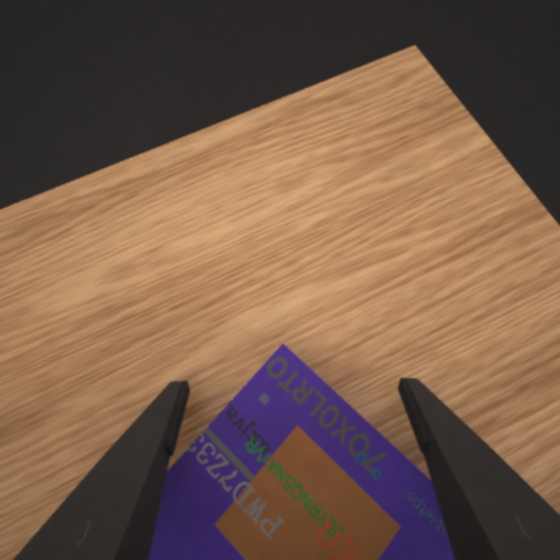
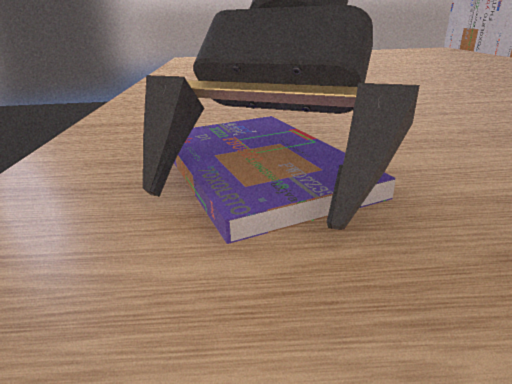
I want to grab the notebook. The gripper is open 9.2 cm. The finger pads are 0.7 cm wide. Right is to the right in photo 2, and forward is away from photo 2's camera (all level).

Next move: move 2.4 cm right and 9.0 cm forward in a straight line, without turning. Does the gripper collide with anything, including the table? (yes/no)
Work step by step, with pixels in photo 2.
Path of the gripper's tip: [233, 208] to [274, 146]
Height above the table: 0.9 cm to 0.9 cm
After 1.3 cm, a finger hits the notebook at [337, 192].
Answer: yes
